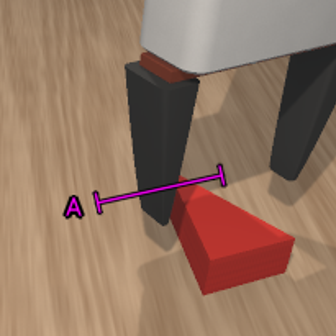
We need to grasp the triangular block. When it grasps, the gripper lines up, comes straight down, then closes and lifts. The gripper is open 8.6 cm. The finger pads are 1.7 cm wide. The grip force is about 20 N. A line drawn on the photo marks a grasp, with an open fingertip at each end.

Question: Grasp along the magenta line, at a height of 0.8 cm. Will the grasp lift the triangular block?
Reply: Yes.
